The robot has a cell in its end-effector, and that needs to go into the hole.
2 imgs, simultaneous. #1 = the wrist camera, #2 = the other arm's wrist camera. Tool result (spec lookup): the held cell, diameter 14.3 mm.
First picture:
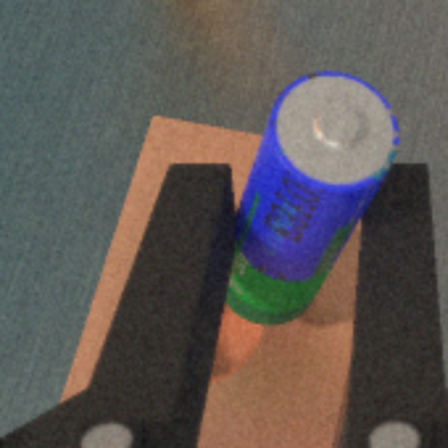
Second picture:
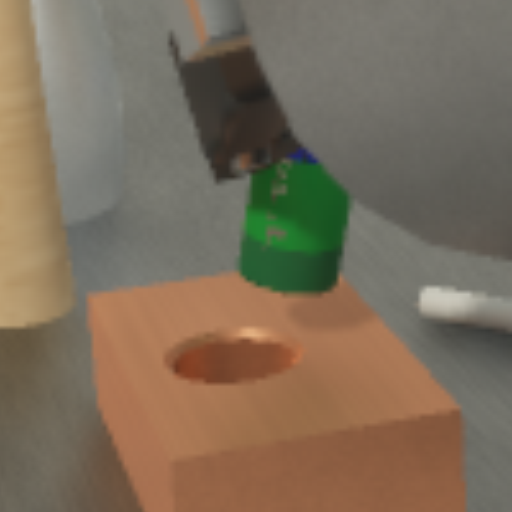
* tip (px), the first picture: (267, 277)
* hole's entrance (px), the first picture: (195, 321)
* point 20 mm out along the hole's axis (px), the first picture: (185, 259)
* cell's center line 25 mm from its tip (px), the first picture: (297, 212)
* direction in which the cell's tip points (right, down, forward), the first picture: [-0.25, 0.39, 0.88]
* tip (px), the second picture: (287, 276)
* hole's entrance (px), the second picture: (233, 355)
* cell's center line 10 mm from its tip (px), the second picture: (297, 210)
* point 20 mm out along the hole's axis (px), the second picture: (224, 217)
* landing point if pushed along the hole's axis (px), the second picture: (290, 331)
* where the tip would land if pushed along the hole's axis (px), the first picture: (269, 302)
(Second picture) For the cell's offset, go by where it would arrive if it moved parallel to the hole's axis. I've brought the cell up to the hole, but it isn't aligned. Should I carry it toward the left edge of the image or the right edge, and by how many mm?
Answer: The left edge, 8 mm
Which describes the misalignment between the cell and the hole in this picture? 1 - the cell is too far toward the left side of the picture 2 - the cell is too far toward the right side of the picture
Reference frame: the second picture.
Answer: 2
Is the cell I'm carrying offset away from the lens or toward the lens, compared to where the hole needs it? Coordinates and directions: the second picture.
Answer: It's offset away from the lens.
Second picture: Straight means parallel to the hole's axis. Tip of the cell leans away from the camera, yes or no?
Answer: Yes
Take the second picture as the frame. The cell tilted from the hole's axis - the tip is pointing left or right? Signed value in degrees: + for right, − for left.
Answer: -12
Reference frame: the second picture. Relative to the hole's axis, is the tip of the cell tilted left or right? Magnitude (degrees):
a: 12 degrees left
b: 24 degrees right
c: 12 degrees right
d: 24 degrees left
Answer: a
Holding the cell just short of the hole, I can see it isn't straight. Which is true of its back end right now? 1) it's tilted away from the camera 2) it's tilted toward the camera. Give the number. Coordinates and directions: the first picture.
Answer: 2
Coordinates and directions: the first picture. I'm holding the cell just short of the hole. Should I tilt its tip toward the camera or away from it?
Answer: Toward the camera.
